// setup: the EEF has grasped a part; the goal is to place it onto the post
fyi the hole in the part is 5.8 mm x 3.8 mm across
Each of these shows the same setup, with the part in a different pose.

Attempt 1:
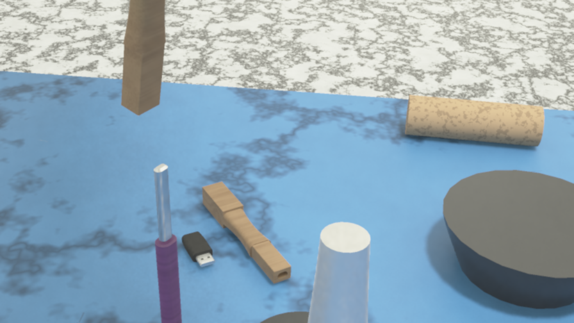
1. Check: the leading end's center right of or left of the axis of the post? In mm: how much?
5.0 mm left
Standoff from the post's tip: 21.0 mm

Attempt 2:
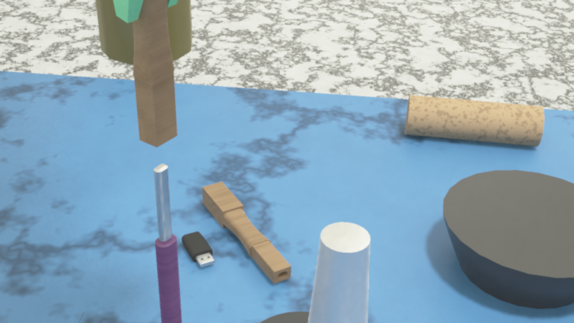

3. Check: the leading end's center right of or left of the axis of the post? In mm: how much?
0.0 mm
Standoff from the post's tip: 11.0 mm

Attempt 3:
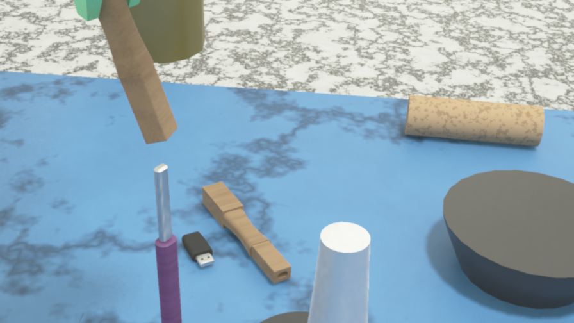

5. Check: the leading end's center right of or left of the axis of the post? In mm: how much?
1.3 mm right
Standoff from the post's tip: 11.9 mm

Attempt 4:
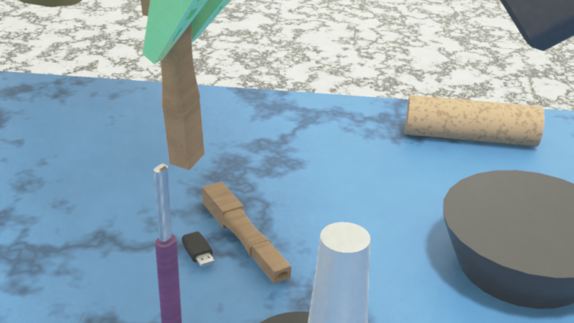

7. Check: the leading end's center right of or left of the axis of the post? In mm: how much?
9.1 mm right

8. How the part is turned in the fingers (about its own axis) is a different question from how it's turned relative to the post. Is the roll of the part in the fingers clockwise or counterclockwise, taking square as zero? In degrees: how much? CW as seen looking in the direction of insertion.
0 degrees
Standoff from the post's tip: 1.5 mm

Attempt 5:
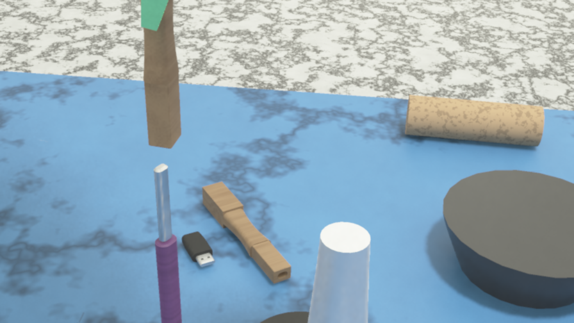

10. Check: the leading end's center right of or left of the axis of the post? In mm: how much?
2.1 mm right
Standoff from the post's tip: 9.0 mm

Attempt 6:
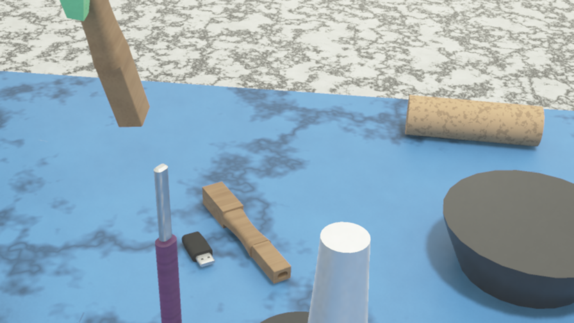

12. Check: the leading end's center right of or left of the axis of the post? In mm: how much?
7.1 mm left
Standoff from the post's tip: 20.4 mm

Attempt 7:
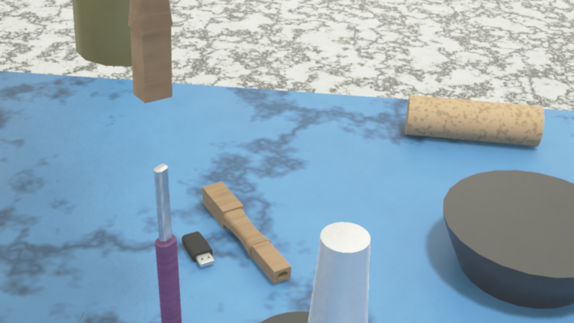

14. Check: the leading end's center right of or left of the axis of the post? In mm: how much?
0.9 mm left
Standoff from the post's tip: 26.1 mm

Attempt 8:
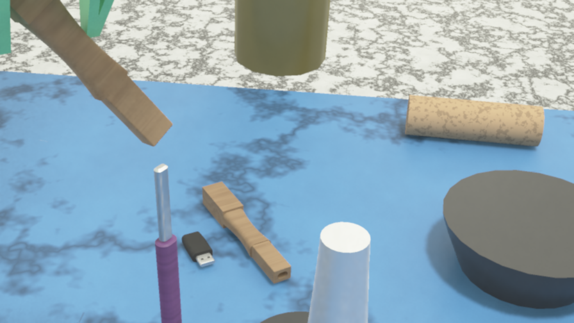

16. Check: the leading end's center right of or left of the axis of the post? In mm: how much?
0.1 mm left

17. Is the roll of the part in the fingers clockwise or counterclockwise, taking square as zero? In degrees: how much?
7 degrees counterclockwise
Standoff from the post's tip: 11.8 mm
